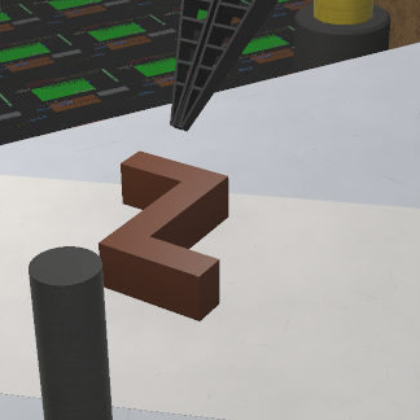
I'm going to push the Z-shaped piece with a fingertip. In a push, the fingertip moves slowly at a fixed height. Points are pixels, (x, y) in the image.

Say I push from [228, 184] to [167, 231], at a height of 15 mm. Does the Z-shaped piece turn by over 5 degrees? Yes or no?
No
